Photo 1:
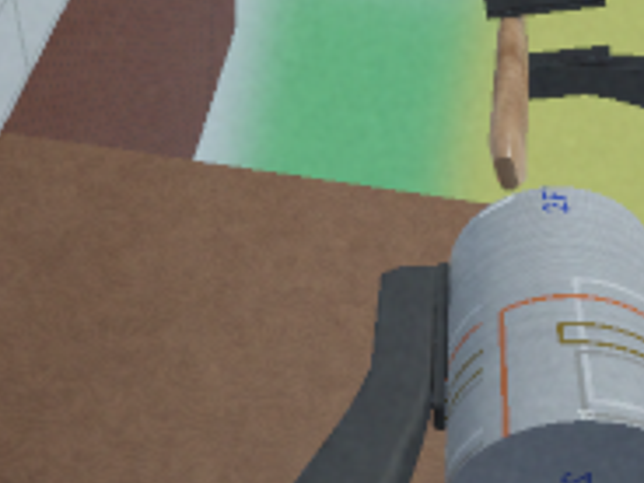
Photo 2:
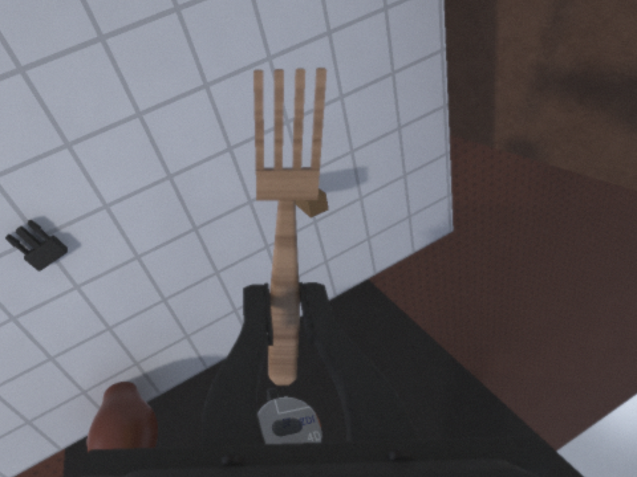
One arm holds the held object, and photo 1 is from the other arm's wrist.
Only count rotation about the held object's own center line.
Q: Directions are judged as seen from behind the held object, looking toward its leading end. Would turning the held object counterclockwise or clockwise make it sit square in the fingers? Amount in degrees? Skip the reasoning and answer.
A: 3° counterclockwise
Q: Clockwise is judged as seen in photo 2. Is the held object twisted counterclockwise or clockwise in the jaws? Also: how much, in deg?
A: 3° clockwise
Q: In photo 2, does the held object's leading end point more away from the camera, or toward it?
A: away
